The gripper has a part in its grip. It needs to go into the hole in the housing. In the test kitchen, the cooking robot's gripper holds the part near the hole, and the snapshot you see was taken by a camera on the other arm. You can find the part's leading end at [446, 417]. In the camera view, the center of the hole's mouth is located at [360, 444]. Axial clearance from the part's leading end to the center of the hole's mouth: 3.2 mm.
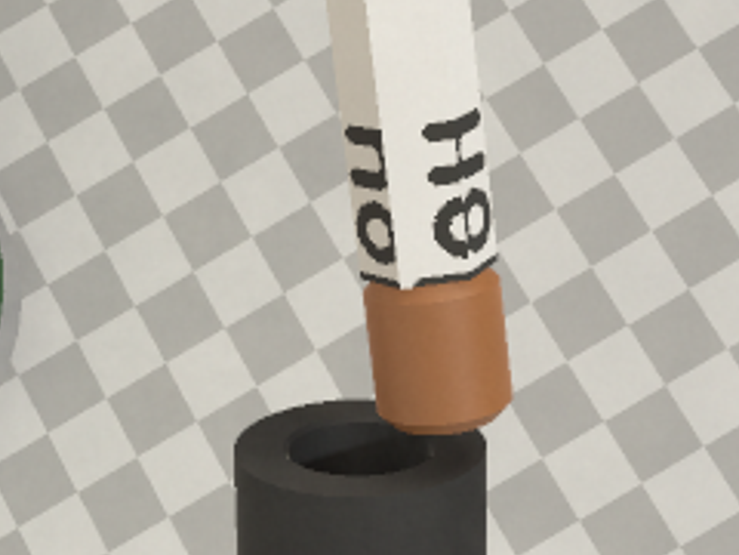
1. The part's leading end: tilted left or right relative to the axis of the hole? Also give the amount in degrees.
6° right
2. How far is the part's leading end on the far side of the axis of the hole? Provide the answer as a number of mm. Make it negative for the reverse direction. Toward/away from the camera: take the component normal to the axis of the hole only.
-3.1
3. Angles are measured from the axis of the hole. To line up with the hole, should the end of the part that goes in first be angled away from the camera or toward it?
away
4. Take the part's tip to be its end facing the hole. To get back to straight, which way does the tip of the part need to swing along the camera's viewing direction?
Away from the camera
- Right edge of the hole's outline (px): [432, 444]
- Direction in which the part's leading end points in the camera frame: [0.12, 0.97, 0.21]
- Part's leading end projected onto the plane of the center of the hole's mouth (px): [446, 462]
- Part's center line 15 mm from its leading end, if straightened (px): [445, 197]
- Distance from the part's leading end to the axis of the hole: 6.6 mm
